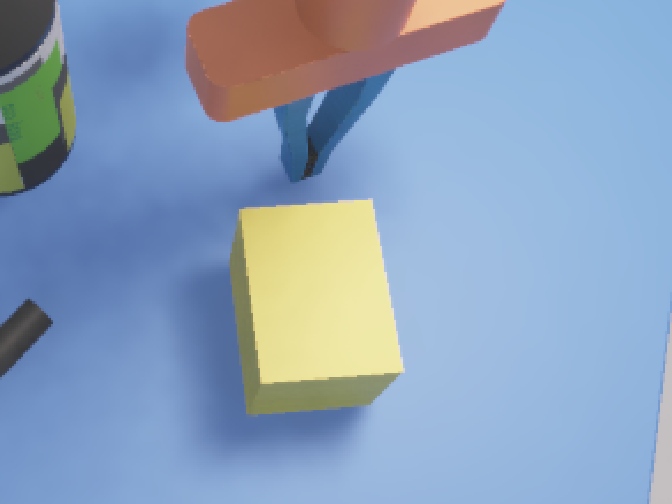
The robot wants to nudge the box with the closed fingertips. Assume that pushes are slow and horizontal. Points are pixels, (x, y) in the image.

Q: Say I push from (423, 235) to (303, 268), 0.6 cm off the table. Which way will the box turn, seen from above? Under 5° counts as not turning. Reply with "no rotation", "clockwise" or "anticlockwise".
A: anticlockwise
